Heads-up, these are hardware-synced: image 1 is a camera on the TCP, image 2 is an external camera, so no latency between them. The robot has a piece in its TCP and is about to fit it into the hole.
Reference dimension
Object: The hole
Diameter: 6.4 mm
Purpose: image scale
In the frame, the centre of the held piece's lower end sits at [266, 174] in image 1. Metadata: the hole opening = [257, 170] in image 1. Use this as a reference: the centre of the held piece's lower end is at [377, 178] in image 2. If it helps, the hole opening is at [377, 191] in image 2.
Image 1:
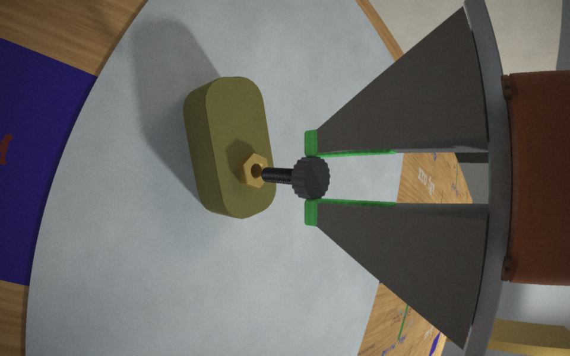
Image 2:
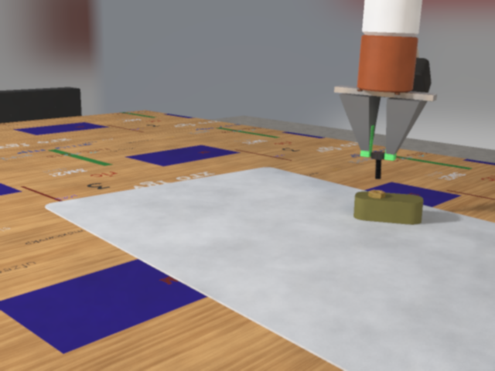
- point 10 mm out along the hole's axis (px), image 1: [273, 171]
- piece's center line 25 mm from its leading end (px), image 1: [317, 178]
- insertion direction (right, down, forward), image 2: [-0.02, 0.97, 0.24]
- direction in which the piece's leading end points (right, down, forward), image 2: [0.01, 0.98, 0.22]
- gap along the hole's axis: 11.4 mm
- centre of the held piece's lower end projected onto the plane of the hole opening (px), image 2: [377, 190]
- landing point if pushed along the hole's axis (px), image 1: [248, 174]
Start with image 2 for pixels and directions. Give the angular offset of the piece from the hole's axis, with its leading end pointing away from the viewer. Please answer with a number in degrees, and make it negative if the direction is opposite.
-0.7
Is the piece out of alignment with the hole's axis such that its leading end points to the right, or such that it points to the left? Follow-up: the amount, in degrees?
right, 1.8°
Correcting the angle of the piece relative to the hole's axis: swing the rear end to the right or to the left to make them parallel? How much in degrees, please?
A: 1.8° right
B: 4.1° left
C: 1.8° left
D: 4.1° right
A
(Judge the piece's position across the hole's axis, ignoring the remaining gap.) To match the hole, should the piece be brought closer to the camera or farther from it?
Closer
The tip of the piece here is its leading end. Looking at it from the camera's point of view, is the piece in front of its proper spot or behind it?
behind
